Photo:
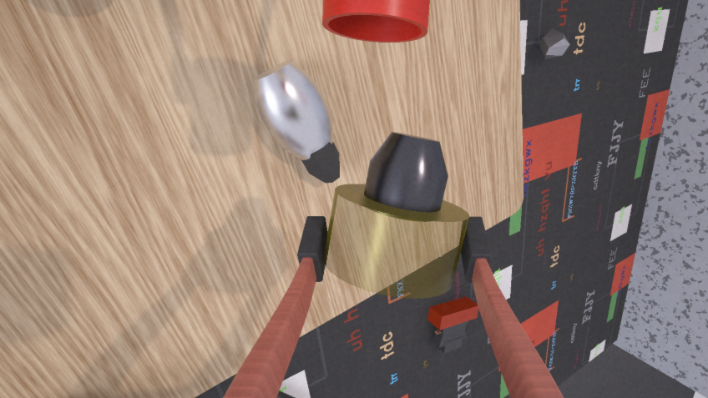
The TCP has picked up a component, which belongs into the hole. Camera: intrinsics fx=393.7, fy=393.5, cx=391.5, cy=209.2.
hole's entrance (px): [375, 29]
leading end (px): [415, 136]
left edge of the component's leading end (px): [391, 131]
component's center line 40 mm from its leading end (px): [390, 256]
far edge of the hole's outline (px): [377, 41]
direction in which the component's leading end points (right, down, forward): [0.19, -0.96, -0.22]
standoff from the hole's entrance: 28.1 mm
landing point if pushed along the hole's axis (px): [422, 40]
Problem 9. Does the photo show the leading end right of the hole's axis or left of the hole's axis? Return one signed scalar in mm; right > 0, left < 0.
+13.7
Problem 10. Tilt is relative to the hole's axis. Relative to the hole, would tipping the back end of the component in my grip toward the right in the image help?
Yes
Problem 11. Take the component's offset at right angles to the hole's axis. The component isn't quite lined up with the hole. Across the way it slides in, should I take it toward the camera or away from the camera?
toward
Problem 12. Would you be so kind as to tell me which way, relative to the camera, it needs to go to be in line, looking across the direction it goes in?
Toward the camera
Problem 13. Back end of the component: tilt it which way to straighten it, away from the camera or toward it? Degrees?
Toward the camera, 3°
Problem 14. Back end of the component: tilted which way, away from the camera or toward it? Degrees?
Away from the camera, 3°
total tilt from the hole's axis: 8°
